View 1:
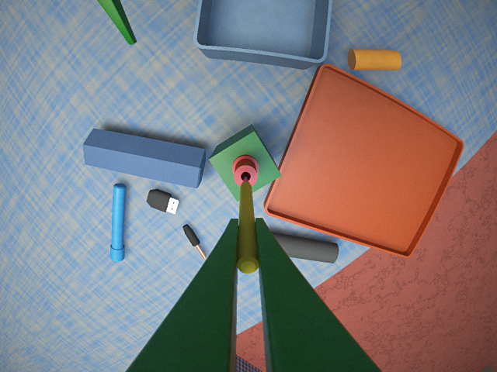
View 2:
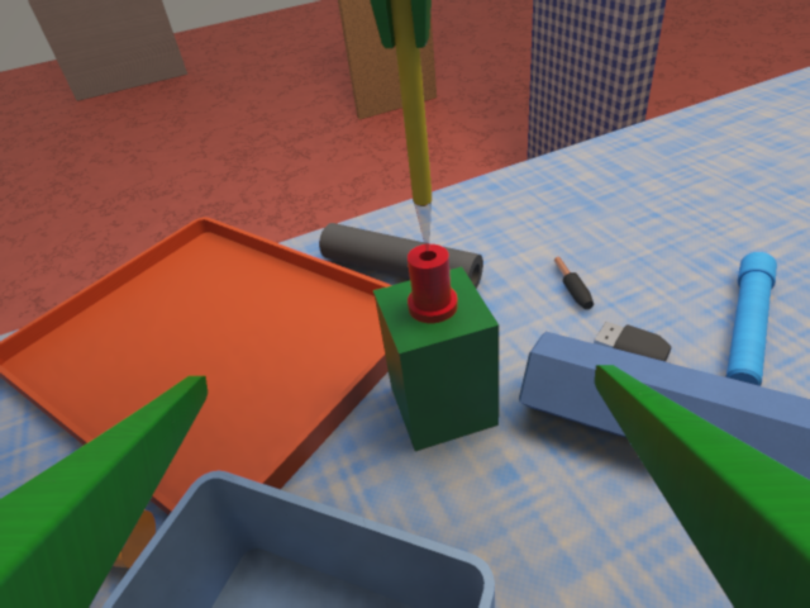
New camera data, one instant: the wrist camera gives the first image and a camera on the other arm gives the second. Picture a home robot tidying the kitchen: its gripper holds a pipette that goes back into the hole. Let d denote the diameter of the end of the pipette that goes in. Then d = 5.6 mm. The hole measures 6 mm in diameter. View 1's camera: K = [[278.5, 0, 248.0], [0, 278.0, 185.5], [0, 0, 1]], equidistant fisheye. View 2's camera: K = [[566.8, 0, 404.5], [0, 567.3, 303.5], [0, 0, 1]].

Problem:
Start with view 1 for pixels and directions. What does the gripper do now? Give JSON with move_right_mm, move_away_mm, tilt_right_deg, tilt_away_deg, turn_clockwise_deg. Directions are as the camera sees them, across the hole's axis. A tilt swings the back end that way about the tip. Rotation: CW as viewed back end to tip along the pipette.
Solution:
{"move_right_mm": 0.1, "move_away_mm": -0.1, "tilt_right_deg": 0, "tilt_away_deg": 0, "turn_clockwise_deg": 0}

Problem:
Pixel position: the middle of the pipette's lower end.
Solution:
(245, 177)

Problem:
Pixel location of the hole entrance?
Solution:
(245, 176)

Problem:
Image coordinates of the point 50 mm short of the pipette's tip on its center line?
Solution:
(246, 209)

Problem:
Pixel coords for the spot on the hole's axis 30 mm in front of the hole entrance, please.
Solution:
(246, 192)

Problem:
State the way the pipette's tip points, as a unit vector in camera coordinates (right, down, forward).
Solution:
[-0.02, -0.30, 0.95]

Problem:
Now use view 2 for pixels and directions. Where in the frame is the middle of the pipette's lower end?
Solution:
(427, 250)

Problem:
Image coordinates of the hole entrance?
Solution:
(427, 255)

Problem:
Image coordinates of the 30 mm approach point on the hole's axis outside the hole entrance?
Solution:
(420, 176)

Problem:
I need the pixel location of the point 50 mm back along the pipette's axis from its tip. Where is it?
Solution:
(413, 105)

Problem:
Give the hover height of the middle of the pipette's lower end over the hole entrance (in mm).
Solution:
2 mm

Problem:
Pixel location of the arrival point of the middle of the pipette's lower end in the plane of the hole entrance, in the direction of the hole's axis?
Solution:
(428, 255)

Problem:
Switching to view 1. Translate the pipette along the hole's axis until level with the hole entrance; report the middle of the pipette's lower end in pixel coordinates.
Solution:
(245, 176)
